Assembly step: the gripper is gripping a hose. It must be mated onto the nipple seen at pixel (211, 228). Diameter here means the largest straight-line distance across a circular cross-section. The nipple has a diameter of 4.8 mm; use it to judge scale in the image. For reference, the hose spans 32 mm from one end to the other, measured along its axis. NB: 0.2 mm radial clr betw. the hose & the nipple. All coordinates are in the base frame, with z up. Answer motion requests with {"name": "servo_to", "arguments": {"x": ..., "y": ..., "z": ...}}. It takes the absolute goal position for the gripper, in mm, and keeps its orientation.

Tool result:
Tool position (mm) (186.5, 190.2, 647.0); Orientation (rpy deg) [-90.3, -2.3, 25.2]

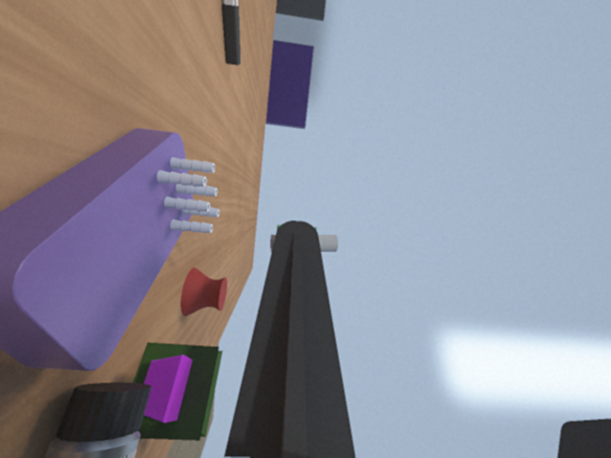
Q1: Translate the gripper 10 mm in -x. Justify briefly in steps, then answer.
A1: Now at (186.5, 190.2, 647.0)
Move by (-10.0, 0.0, 0.0)
x: 186.5 - 10.0 = 176.5
y: 190.2 + 0.0 = 190.2
z: 647.0 + 0.0 = 647.0
Answer: {"name": "servo_to", "arguments": {"x": 176.5, "y": 190.2, "z": 647.0}}
